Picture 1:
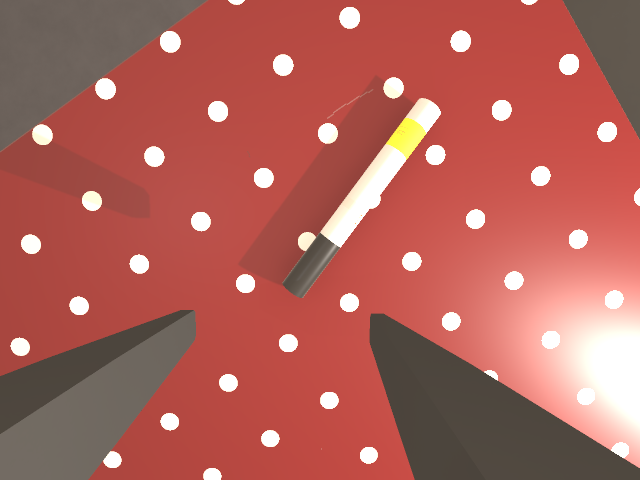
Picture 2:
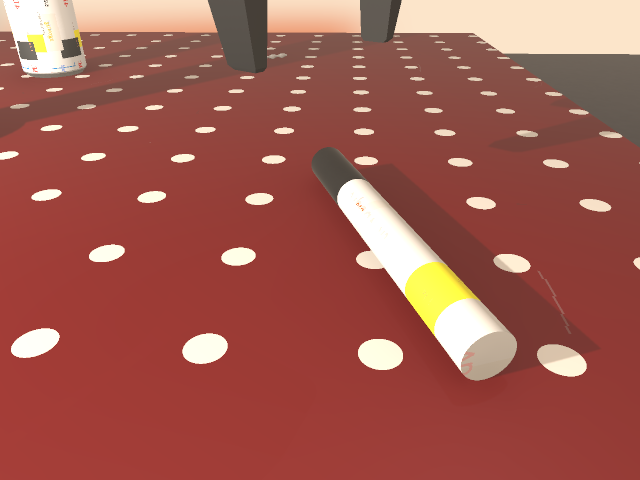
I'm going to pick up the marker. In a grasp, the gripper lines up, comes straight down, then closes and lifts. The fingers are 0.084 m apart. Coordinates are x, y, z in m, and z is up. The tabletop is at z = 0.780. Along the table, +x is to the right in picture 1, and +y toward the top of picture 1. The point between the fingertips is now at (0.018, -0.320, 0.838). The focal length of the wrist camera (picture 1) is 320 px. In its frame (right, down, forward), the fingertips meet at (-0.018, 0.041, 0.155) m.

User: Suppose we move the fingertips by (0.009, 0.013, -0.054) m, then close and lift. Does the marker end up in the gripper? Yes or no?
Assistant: Yes
